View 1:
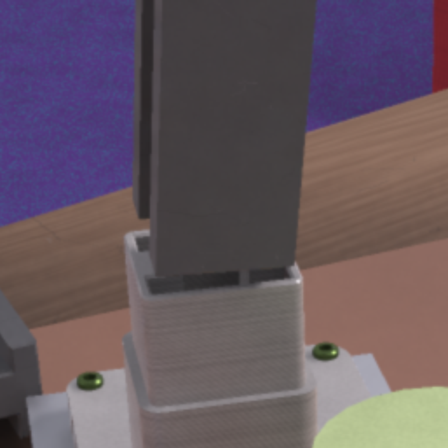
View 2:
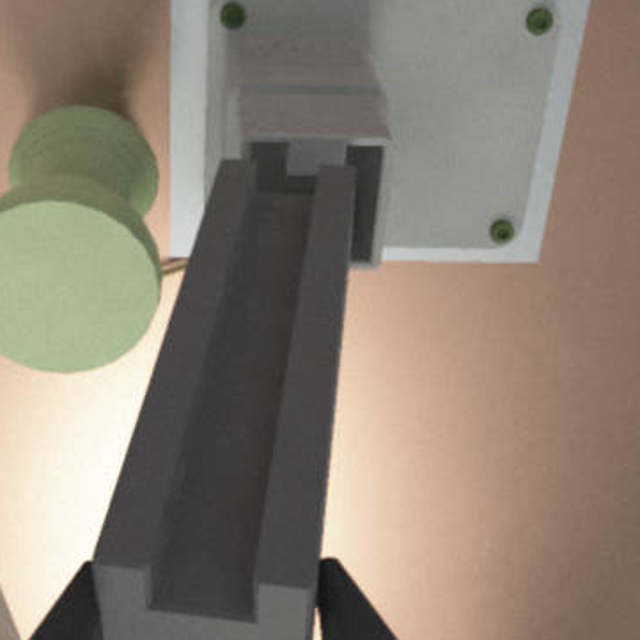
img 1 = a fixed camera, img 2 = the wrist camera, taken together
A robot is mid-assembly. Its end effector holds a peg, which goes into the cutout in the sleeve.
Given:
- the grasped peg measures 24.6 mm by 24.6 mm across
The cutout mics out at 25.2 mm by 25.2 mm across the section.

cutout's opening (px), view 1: (210, 255)
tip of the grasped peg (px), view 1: (211, 234)
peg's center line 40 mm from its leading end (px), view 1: (221, 29)
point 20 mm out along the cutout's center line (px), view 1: (204, 153)
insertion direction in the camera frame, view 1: [0.02, 0.86, 0.51]
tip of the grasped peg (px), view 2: (286, 219)
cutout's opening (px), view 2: (313, 205)
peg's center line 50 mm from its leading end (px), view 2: (253, 385)
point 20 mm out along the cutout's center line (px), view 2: (323, 255)
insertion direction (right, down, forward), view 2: [0.00, -0.50, 0.86]
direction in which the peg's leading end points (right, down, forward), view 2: [0.16, -0.55, 0.82]
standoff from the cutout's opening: 6.8 mm
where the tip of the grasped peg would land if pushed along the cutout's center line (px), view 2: (284, 203)
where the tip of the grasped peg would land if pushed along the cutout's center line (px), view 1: (213, 268)
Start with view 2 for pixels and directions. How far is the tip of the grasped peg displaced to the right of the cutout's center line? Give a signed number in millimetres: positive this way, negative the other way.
-5.4
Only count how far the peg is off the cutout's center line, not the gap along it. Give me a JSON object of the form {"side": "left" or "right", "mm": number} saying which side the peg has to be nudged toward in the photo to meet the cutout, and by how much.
{"side": "right", "mm": 5.4}
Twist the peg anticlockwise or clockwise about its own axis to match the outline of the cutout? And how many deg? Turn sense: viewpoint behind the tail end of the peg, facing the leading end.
clockwise, 2 degrees
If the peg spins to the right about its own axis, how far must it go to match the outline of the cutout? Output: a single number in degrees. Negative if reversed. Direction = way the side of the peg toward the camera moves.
2
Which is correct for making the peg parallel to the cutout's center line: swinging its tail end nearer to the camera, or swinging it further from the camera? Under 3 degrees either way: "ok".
ok
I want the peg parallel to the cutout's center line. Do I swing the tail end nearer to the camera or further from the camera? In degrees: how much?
nearer, 2 degrees
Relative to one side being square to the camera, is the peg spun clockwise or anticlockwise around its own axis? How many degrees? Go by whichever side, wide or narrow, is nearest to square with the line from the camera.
anticlockwise, 8 degrees
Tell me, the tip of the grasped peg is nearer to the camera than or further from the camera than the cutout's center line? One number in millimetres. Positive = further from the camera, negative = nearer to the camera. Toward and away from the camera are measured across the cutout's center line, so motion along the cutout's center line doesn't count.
-1.6
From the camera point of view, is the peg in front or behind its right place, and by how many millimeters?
In front, 1.6 mm
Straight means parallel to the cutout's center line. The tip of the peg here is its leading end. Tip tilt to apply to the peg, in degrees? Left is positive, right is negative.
+10°
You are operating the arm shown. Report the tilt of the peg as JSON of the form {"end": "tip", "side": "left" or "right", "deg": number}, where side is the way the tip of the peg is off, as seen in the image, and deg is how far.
{"end": "tip", "side": "right", "deg": 10}
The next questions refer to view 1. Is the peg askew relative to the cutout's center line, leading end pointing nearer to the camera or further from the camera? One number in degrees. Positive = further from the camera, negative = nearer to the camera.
9
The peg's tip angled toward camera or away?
away
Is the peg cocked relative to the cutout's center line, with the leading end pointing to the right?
no
